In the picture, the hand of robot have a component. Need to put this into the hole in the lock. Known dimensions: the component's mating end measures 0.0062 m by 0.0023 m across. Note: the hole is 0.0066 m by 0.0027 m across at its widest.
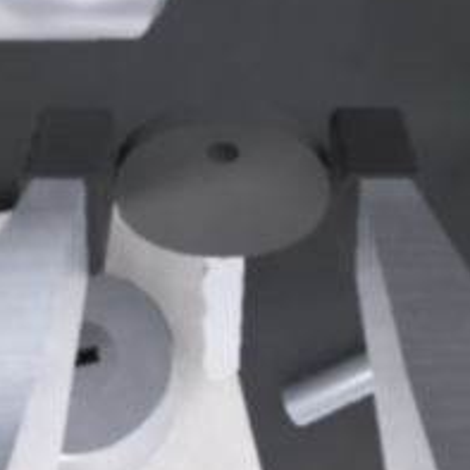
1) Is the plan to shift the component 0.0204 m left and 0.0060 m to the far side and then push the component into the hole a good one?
No. Swing the component's tail end 2° left and 5° to the near side, pivoting on its tip. Twist it 13° counterclockwise, as seen from its tail end. Then make that move, and slide it straight in.

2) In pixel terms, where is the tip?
(216, 372)

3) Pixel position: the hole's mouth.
(77, 358)

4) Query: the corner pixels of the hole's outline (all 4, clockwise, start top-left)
(54, 355), (97, 345), (100, 362), (57, 372)

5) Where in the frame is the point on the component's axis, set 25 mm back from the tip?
(219, 275)

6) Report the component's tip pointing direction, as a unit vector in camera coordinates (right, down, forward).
[-0.02, 0.77, 0.64]

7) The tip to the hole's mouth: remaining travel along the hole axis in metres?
0.0013 m

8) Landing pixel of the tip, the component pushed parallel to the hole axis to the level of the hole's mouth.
(216, 376)
